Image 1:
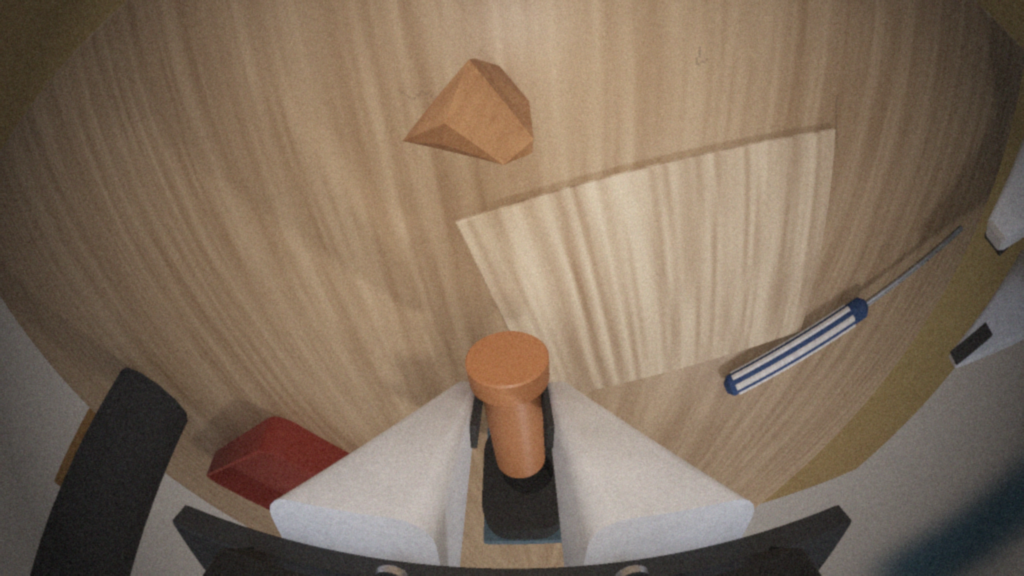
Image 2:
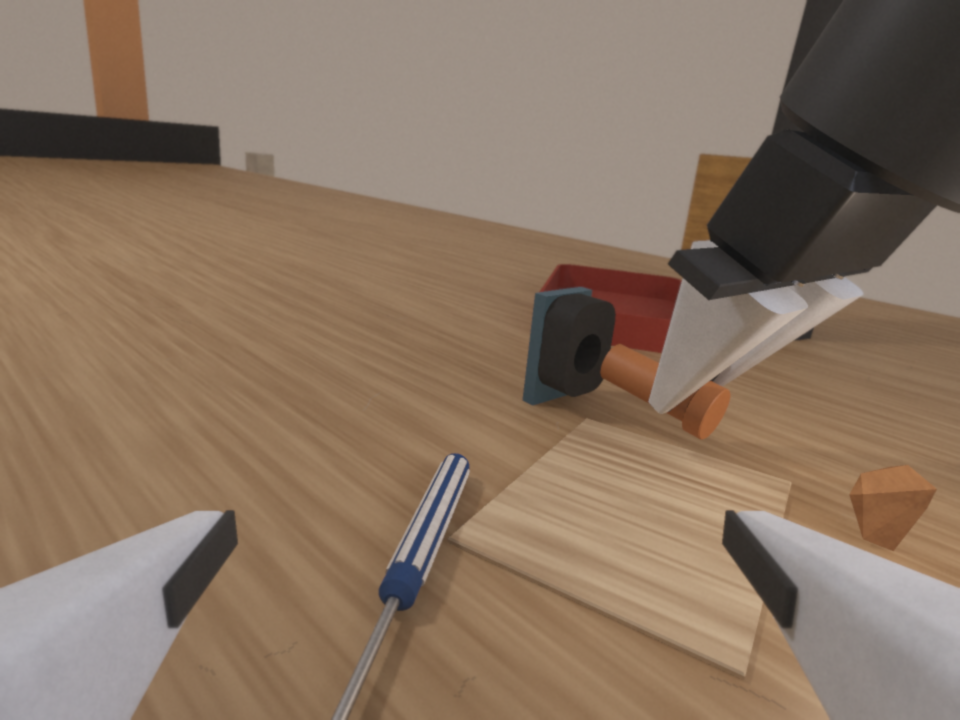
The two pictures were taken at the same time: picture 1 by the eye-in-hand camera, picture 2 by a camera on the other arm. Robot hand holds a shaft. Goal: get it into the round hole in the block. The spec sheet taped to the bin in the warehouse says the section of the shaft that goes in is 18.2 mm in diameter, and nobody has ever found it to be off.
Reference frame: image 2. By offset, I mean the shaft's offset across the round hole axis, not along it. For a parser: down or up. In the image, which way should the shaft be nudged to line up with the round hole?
down
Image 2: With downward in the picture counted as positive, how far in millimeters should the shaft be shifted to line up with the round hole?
+1 mm
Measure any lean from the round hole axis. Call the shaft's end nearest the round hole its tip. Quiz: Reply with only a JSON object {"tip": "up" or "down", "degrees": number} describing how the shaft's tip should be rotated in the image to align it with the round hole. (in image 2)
{"tip": "down", "degrees": 6.1}
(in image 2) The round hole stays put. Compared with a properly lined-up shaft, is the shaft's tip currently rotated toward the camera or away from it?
The tip is rotated 6.4° toward the camera.
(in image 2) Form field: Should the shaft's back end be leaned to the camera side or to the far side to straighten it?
The back end should be leaned 6.4° to the camera side.
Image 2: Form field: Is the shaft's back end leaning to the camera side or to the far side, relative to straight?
The back end leans 6.4° to the far side.
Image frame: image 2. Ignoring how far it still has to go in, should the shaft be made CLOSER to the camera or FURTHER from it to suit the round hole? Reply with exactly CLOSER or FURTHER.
CLOSER
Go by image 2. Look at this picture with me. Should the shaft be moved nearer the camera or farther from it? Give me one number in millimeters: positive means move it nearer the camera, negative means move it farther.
+3 mm
